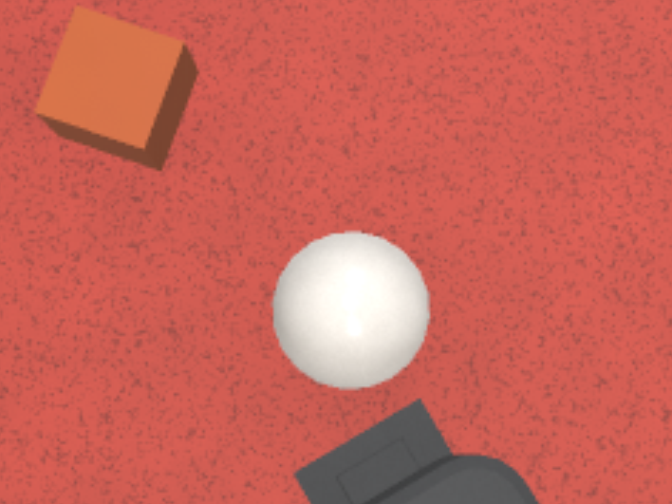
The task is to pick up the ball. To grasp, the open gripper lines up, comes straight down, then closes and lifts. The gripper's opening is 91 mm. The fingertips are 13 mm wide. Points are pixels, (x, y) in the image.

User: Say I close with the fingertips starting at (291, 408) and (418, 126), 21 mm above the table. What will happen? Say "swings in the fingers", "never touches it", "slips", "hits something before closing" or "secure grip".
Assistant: secure grip
